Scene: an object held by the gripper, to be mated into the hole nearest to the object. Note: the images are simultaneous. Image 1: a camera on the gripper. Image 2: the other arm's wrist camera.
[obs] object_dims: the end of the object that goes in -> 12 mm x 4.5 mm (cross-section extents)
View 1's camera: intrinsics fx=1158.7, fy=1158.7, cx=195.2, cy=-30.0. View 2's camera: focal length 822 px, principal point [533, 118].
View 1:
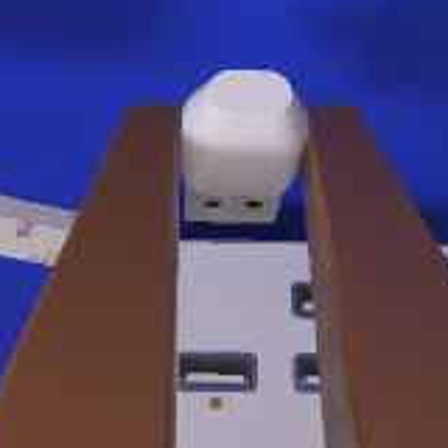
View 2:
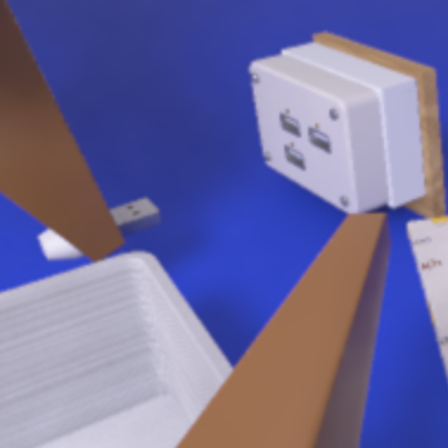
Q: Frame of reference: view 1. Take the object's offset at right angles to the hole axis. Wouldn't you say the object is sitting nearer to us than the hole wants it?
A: No
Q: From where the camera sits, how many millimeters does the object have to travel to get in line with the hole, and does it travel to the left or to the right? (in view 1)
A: 0.7 mm, to the left
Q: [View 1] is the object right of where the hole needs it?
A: yes
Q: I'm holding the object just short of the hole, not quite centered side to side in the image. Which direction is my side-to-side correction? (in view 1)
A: Leftward.
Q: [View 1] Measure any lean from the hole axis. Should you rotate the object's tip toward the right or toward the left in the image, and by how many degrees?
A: Toward the right, 3.2°
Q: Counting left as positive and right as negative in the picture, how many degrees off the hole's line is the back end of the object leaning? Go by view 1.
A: -3.2°
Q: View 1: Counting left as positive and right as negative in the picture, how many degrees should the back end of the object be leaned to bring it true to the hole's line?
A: 3.2°
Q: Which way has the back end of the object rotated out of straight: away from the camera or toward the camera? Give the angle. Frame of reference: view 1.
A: Away from the camera, 1.9°
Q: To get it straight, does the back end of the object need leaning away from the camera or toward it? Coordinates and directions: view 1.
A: Toward the camera
